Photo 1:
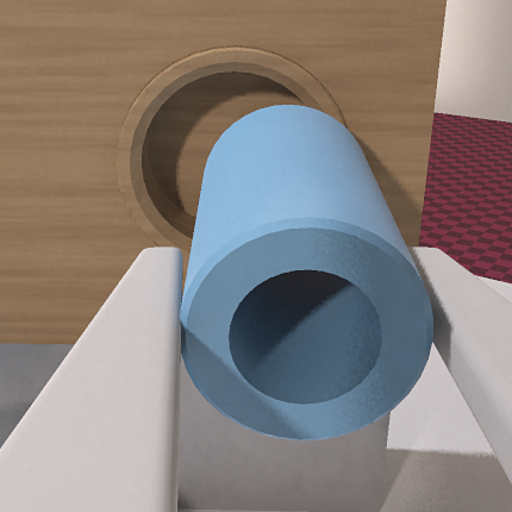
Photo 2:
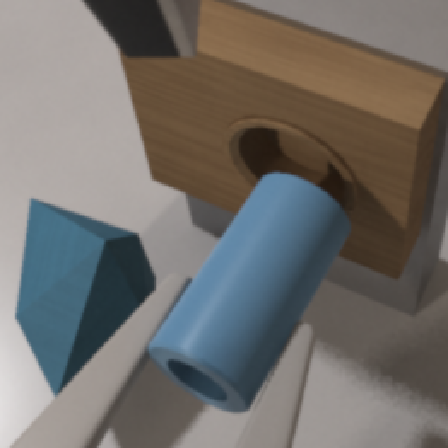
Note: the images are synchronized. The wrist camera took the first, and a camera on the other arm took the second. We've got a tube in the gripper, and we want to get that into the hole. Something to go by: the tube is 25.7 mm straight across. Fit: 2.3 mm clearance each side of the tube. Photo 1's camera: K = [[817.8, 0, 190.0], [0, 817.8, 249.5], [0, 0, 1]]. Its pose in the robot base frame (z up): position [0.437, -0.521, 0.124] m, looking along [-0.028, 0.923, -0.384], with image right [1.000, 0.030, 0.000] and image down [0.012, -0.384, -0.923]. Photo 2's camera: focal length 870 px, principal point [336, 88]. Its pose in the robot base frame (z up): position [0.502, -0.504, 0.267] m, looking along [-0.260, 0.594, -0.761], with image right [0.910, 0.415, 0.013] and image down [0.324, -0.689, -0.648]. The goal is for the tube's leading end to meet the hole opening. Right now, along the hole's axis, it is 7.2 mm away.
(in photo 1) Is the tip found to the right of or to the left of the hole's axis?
Right

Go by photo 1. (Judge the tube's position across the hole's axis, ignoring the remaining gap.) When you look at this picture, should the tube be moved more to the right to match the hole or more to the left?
left

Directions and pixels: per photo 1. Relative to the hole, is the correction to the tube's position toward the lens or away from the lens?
Toward the lens

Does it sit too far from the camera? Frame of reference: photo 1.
Yes.

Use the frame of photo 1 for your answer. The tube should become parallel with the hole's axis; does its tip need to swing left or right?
Left

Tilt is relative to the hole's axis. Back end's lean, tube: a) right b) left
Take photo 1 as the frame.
b
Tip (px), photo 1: [285, 186]
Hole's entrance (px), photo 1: [232, 166]
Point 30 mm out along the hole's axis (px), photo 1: [237, 234]
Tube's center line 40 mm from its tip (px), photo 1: [300, 300]
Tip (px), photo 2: [303, 208]
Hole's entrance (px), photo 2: [287, 173]
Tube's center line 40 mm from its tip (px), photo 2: [218, 346]
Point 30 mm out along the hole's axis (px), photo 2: [229, 269]
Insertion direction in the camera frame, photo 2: [0.42, -0.69, 0.59]
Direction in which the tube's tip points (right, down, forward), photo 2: [0.45, -0.68, 0.58]
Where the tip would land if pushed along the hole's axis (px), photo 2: [316, 186]
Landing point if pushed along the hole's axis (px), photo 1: [281, 172]
